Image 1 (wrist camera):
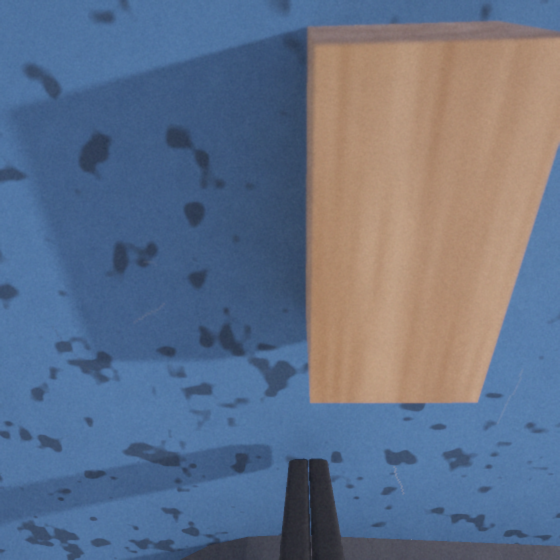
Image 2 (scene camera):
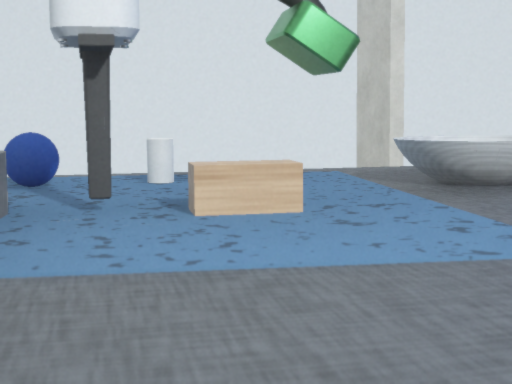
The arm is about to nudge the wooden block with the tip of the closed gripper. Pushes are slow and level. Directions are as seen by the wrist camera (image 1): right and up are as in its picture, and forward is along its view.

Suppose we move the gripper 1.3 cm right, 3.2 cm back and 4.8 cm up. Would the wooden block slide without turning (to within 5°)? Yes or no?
Yes

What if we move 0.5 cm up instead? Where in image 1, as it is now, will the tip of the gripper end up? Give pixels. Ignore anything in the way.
(308, 453)

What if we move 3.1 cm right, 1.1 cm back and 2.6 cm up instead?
(428, 390)

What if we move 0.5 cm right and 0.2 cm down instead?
(324, 475)
